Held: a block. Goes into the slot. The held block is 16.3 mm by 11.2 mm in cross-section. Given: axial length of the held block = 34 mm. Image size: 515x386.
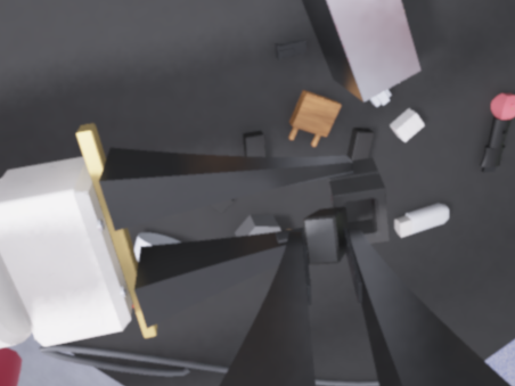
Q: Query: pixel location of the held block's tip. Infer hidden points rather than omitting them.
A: (334, 227)

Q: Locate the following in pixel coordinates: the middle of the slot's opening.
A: (361, 219)

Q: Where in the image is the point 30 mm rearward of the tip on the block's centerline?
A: (322, 238)

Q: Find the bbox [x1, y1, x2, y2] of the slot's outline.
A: [344, 199, 378, 238]

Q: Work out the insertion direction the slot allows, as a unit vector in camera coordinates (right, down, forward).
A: [0.00, -0.46, 0.89]

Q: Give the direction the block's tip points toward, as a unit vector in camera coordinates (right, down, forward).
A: [0.27, -0.01, 0.96]

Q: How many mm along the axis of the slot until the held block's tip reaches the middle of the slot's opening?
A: 4.8 mm

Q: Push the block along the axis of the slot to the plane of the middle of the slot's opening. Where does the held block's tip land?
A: (333, 220)

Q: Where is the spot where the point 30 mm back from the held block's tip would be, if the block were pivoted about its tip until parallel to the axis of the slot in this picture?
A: (344, 276)

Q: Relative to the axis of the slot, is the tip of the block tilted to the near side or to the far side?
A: Far side

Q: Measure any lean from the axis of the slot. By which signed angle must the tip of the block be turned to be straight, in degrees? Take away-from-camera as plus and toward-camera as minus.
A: -30°

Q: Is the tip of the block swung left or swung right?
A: It's swung right.

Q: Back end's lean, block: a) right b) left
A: b

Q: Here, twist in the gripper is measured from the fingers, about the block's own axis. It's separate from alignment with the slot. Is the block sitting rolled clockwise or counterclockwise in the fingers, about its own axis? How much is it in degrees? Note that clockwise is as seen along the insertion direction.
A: Counterclockwise, 3 degrees
